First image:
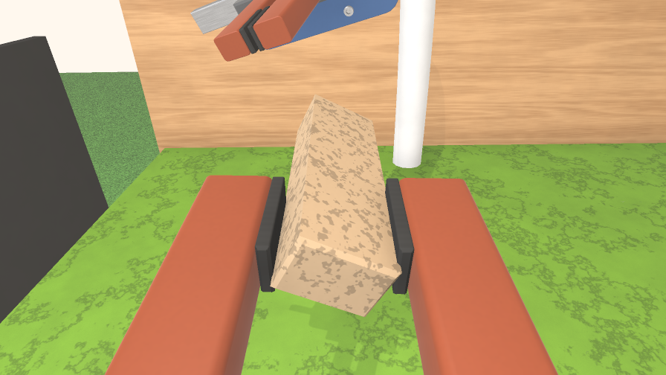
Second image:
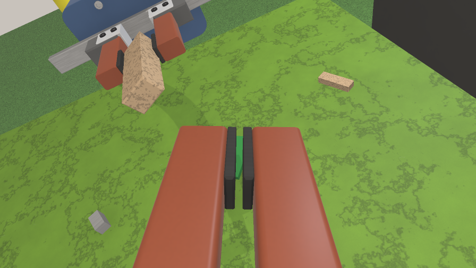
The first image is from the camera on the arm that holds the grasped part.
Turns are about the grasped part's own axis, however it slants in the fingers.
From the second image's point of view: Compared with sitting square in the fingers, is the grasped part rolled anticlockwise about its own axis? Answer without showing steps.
Yes

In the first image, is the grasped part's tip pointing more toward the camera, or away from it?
Away

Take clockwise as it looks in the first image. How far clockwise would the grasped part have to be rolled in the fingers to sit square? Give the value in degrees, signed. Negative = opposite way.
-26

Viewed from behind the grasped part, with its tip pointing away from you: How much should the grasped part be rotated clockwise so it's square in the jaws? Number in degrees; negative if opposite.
-26

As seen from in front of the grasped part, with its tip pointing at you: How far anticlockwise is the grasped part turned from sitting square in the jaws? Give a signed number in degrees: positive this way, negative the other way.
26
